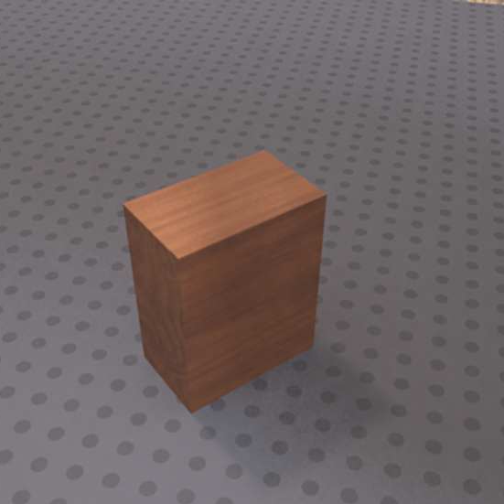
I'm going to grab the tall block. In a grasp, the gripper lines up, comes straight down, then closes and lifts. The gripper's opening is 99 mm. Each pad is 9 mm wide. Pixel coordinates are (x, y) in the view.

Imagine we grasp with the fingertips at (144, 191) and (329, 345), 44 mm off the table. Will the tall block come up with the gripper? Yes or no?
Yes
